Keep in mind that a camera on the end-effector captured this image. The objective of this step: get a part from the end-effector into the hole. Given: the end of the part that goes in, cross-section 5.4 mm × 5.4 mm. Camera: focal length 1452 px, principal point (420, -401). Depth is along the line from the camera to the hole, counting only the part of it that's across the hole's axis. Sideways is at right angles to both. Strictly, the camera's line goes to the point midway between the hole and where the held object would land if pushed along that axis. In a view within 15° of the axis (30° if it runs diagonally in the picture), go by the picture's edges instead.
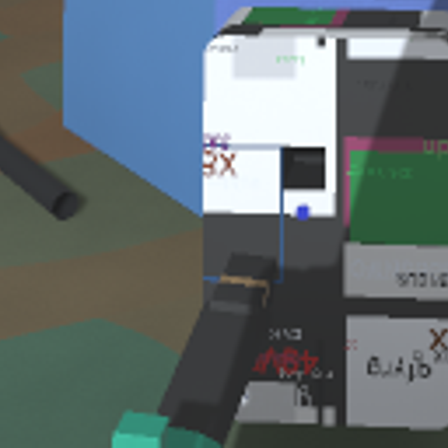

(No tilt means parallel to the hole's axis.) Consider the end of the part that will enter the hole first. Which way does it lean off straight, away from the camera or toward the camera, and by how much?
Away from the camera, 3°
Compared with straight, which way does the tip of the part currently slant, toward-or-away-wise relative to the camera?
Away from the camera
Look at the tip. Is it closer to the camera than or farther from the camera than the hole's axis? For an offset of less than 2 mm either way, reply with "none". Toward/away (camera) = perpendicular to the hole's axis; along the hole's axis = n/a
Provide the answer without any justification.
Farther
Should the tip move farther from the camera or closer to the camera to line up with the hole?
Closer
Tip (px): (252, 277)
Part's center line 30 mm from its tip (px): (203, 398)
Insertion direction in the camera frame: [0.07, 0.02, 1.00]
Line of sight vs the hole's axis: 22°
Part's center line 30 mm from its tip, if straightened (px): (195, 412)
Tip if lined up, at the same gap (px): (265, 260)
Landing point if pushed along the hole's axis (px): (292, 183)
